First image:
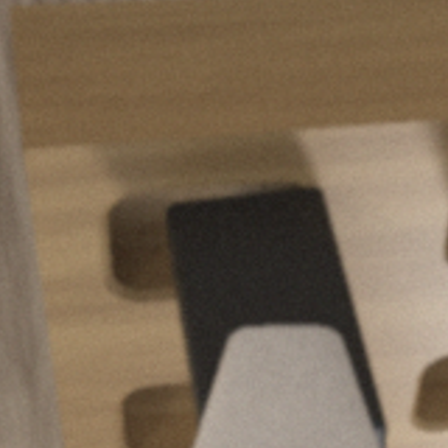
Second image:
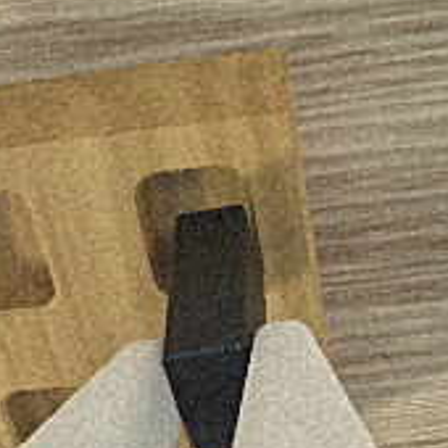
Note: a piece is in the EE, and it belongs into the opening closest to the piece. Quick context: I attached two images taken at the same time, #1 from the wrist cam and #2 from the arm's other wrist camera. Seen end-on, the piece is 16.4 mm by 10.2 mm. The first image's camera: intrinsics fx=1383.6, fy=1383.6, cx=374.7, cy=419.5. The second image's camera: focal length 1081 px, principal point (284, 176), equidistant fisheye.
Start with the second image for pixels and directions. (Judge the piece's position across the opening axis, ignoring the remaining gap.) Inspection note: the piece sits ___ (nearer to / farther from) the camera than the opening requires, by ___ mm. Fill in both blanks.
Farther from, 3.0 mm
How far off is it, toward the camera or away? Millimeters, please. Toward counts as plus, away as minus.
-3.0 mm
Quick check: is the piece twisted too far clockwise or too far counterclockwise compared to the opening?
counterclockwise
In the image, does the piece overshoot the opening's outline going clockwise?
No.
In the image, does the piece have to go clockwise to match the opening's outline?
Yes.
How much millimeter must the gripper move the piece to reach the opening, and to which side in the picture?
3.2 mm to the left
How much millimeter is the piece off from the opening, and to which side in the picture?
3.2 mm to the right
